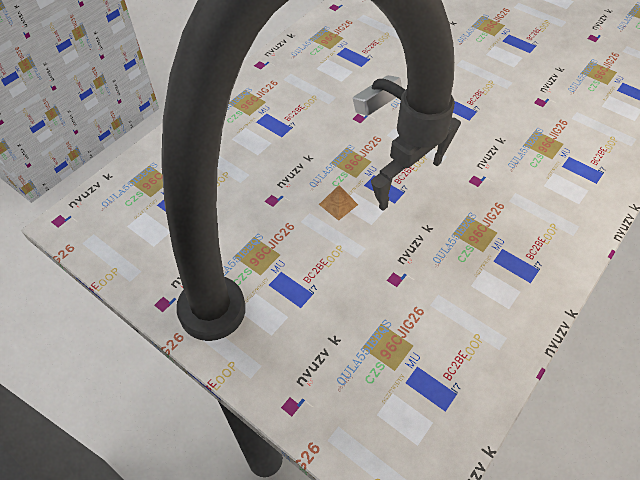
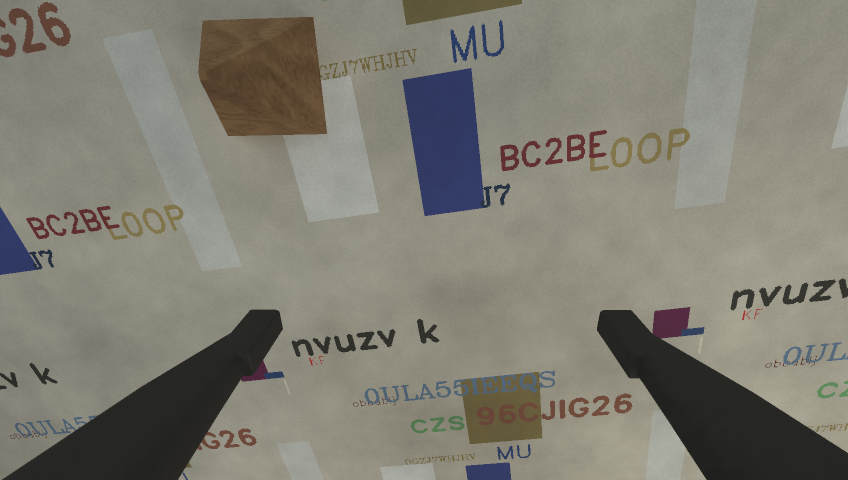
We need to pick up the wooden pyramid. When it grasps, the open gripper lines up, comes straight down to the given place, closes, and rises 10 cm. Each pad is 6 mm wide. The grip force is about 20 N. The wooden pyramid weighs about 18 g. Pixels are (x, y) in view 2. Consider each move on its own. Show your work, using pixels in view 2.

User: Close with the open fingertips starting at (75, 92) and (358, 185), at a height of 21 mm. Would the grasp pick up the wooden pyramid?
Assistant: Way in: clear.
Between the pads: nothing. They close 6 mm to the side of it.
Answer: No

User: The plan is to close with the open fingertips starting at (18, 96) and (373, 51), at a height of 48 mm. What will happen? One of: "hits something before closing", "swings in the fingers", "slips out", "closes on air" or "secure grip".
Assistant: Way in: clear.
Between the pads: nothing. They close 3 mm short of it.
Answer: closes on air
